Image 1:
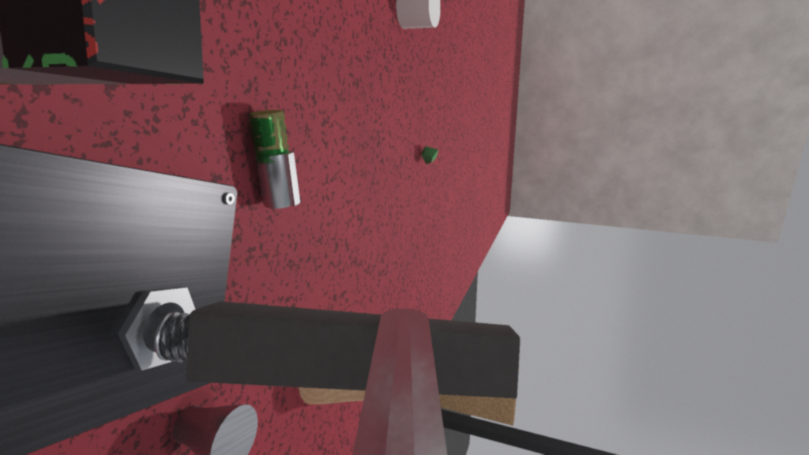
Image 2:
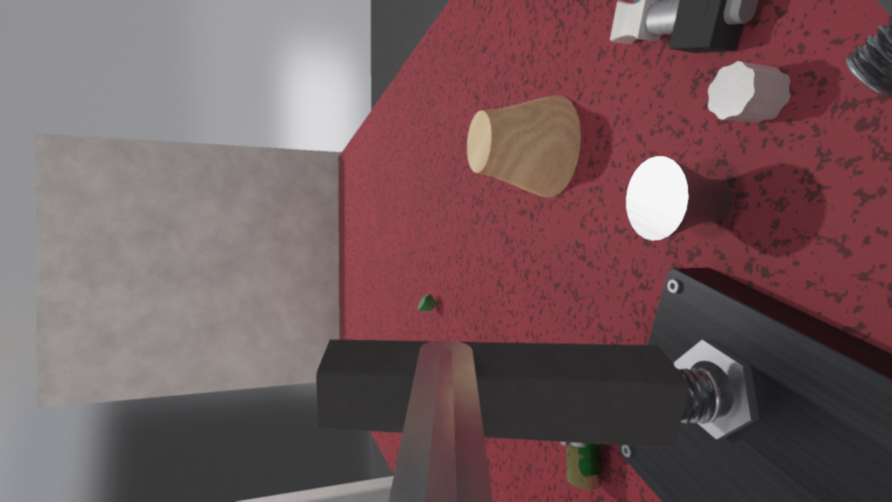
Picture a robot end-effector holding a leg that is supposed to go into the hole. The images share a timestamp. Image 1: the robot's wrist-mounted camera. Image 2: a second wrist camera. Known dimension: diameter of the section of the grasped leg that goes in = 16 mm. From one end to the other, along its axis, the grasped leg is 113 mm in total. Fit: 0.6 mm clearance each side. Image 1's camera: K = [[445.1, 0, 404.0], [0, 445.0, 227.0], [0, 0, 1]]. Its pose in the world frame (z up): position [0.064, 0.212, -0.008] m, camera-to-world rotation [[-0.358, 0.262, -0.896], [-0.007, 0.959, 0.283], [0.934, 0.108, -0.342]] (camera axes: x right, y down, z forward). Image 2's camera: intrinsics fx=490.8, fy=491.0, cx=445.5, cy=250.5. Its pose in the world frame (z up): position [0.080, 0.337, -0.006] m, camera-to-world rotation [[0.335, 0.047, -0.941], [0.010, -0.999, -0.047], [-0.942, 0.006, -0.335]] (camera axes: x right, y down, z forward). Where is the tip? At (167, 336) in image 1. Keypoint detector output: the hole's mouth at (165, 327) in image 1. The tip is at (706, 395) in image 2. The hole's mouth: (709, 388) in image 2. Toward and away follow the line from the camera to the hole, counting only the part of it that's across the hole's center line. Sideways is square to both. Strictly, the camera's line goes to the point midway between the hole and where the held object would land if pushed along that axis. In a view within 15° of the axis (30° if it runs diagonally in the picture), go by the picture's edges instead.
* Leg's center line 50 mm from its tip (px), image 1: (318, 346)
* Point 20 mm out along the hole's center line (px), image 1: (211, 338)
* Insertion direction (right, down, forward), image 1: [-0.93, -0.11, 0.34]
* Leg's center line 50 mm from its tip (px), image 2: (539, 389)
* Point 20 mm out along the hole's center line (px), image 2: (657, 395)
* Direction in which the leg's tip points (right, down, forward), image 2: [1.00, 0.04, 0.03]
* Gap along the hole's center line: 5.9 mm
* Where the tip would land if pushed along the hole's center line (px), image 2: (721, 393)
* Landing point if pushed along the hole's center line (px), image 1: (154, 332)
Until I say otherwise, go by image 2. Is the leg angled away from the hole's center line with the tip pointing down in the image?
Yes
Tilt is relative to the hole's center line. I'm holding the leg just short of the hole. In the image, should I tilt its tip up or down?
Up
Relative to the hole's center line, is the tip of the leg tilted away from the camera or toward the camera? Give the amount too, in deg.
Toward, 16 degrees
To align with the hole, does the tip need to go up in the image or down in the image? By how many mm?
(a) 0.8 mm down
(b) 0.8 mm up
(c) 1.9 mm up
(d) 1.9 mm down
c
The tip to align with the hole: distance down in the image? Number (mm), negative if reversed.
-1.9
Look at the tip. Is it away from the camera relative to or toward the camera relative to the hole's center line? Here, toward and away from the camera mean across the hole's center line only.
Toward
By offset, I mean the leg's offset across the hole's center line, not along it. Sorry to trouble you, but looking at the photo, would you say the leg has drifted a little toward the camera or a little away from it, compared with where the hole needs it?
toward
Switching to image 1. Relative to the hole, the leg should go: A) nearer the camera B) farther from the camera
B
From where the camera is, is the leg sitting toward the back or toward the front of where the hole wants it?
front
